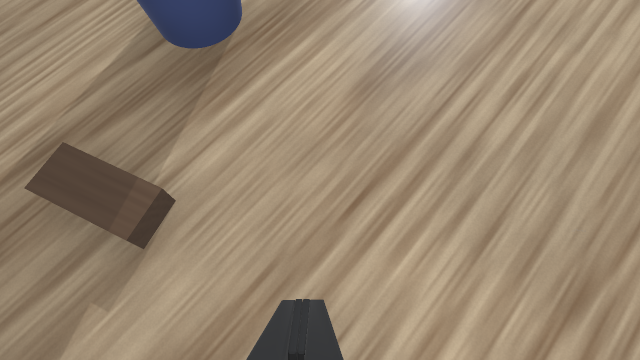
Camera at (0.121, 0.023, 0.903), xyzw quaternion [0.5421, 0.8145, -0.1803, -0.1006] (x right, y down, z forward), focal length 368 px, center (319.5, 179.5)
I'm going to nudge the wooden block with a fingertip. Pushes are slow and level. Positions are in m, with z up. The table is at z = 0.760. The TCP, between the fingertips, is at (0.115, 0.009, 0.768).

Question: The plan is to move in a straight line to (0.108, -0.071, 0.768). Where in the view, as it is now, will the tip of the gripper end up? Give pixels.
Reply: (126, 208)

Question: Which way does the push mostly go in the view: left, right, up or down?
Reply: left

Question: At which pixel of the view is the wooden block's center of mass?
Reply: (102, 194)

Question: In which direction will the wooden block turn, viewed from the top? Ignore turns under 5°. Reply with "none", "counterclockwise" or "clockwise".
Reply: none

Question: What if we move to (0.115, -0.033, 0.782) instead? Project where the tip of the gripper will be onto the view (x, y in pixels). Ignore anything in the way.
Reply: (185, 250)

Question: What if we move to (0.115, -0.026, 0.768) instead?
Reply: (216, 266)

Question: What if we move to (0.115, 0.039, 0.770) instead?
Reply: (387, 343)
